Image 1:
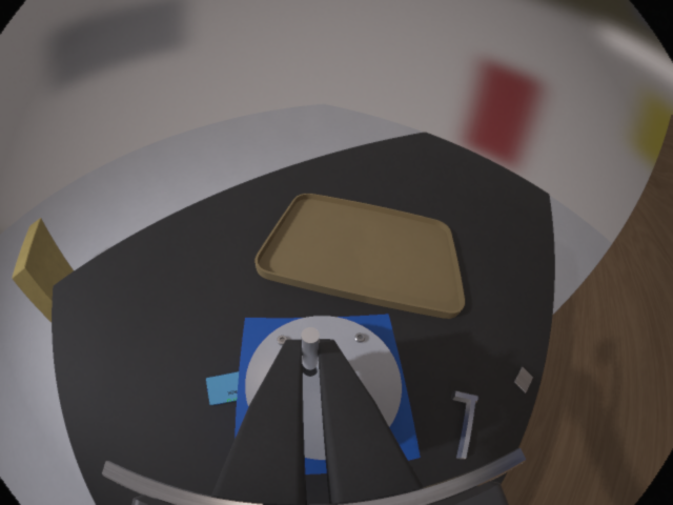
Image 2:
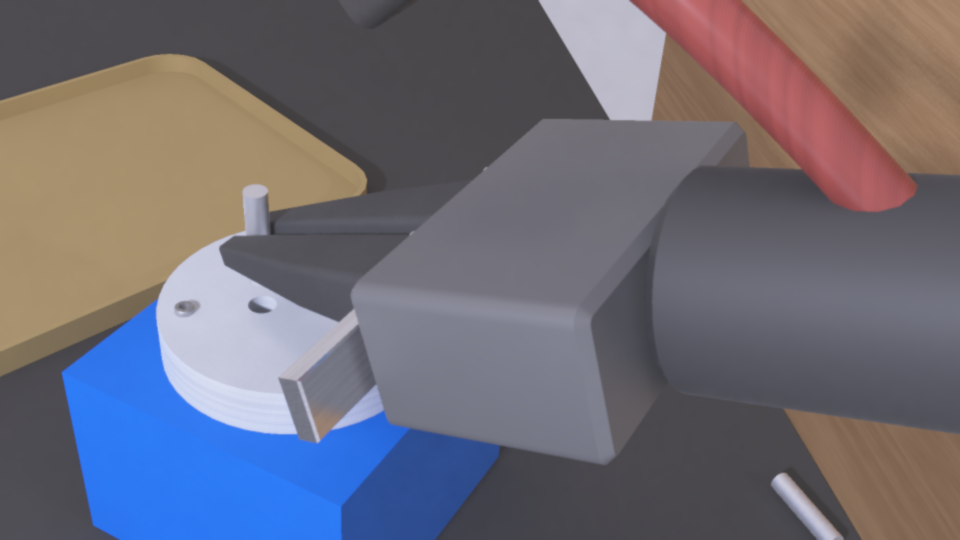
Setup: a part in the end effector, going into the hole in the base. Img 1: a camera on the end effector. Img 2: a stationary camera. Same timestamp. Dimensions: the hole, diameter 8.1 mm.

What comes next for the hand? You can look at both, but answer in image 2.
It's lined up and straight, so guide it straight in.

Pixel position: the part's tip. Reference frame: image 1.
(310, 363)

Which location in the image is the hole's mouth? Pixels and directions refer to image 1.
(310, 369)

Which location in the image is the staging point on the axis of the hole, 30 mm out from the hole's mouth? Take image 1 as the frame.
(310, 344)

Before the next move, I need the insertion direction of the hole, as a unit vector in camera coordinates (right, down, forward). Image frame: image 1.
[-0.07, 0.72, 0.69]

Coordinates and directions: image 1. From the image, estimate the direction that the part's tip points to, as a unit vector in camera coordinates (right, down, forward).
[-0.06, 0.72, 0.69]

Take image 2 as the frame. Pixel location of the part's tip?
(261, 279)

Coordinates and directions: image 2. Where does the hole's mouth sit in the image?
(262, 304)

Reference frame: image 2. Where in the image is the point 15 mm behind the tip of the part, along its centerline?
(258, 235)

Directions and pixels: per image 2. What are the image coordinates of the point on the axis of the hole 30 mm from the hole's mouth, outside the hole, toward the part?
(256, 218)

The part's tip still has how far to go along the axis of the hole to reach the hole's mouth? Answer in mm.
9.4 mm

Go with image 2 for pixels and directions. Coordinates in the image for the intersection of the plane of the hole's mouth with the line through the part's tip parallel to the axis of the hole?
(263, 305)

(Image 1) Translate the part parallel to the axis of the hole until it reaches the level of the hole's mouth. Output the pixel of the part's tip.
(310, 369)
